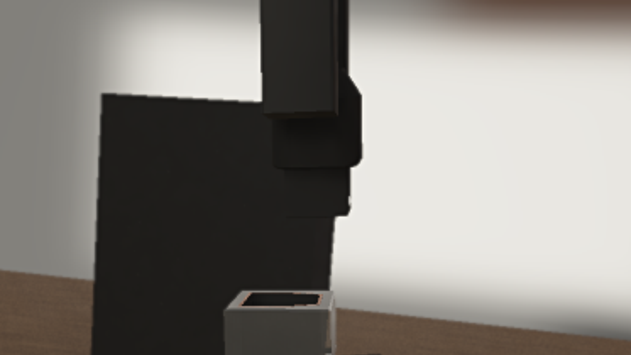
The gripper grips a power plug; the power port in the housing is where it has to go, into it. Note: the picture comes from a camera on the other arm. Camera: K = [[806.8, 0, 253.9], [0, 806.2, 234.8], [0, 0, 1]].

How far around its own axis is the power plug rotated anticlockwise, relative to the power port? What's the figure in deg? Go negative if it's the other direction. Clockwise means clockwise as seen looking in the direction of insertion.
-3
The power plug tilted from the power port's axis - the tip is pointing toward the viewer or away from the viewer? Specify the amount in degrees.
Away, 6°
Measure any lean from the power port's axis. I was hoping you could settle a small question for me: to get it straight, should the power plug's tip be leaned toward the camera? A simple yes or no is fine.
Yes
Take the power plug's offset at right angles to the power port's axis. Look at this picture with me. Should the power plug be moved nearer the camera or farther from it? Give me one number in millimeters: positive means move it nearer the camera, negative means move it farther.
+26 mm
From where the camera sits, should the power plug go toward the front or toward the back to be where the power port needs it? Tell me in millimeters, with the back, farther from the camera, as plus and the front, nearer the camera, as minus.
-26 mm
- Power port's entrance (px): (282,299)
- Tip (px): (319,212)
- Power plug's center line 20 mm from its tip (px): (317,125)
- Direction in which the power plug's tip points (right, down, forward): [0.04, 0.98, 0.20]
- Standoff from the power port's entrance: 0.015 m
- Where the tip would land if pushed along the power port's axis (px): (320,277)
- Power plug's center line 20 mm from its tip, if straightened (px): (318,124)
